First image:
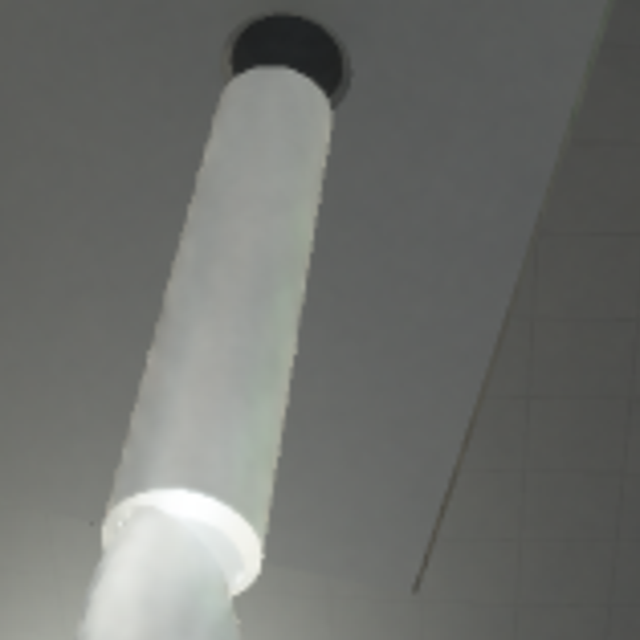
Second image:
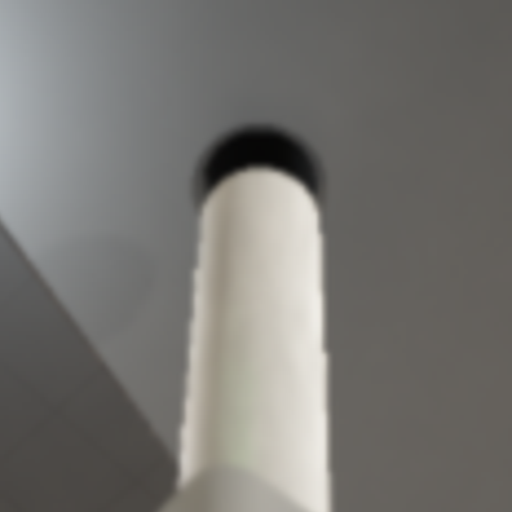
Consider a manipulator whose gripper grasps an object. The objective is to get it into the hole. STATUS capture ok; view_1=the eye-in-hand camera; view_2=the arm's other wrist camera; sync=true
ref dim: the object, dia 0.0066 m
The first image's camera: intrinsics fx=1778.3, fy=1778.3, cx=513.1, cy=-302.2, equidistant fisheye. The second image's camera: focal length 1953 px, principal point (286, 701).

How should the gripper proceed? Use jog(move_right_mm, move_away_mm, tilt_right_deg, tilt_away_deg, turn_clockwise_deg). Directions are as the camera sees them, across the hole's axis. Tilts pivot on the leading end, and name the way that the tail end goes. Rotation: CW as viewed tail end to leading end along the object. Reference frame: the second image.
jog(-0.1, 0.0, 0, 0, 0)
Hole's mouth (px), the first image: (285, 69)
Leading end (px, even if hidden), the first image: (276, 110)
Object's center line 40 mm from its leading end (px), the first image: (165, 625)
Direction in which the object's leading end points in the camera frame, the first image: [-0.01, -0.30, 0.96]
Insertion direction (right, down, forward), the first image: [0.00, -0.30, 0.95]
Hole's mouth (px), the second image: (259, 189)
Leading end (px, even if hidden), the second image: (260, 221)
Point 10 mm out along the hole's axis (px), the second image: (258, 260)
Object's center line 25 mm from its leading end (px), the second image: (254, 438)
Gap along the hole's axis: 4.8 mm
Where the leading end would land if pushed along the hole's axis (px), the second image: (260, 188)
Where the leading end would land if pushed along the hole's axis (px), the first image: (285, 70)
